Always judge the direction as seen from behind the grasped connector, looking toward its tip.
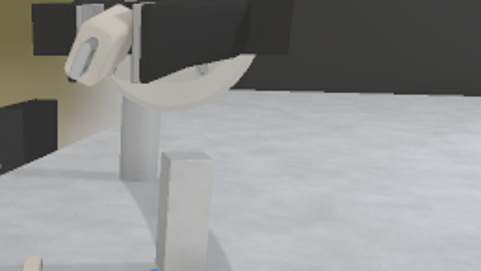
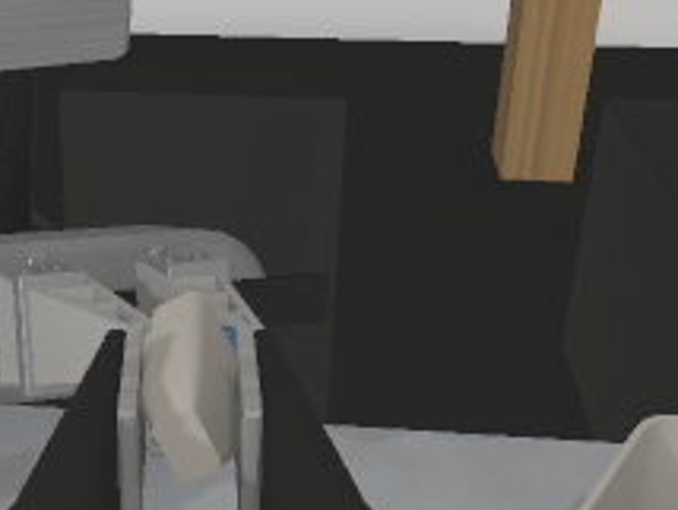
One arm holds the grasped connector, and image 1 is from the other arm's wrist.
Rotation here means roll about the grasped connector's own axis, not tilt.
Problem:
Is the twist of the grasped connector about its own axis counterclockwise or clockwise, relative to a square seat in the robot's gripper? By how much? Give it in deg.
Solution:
Counterclockwise, 26 degrees
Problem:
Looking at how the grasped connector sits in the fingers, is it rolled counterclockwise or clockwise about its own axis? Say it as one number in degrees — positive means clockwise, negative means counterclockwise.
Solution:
-26
